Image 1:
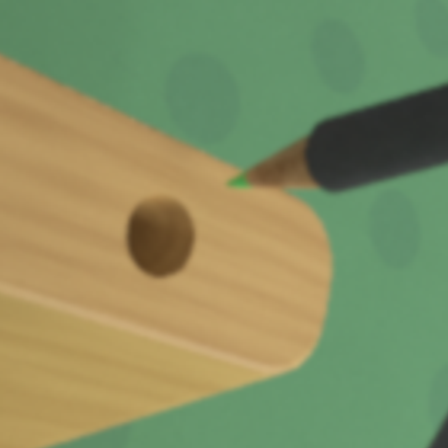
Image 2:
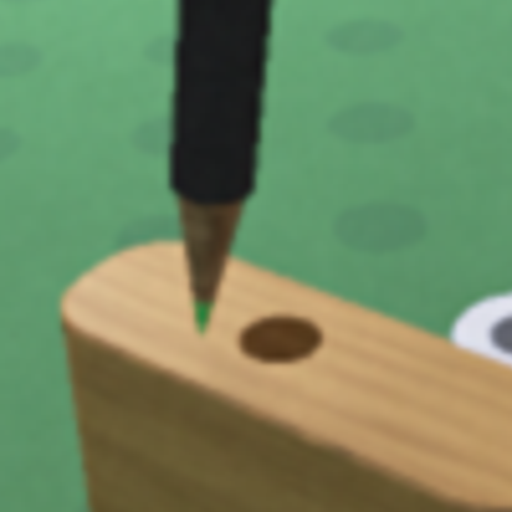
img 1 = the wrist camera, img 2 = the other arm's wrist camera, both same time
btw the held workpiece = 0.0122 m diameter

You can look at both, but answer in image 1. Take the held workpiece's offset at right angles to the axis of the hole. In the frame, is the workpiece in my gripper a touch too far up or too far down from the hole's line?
up
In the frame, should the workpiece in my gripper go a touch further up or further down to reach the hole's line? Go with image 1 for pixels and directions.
down
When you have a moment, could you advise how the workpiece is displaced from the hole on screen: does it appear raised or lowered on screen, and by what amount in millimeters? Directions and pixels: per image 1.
Raised, 4.1 mm
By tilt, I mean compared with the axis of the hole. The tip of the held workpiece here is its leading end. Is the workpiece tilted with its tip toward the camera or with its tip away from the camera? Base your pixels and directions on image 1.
It's tilted 7° with its tip away from the camera.
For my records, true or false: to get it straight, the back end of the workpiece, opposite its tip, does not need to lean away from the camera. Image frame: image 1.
False
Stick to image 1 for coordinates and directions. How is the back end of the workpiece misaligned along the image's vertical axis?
Tilted down
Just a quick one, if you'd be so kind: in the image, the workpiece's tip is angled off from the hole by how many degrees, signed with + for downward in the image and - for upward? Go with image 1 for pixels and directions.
-3°
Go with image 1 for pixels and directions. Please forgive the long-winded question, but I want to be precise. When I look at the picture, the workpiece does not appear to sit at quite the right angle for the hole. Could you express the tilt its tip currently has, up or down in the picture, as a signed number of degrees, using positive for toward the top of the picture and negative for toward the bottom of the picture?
+3°
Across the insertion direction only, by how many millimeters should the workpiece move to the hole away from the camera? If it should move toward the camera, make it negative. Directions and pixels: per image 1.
-11.4 mm
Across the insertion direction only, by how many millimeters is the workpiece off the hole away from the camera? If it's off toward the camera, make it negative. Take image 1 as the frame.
+11.4 mm
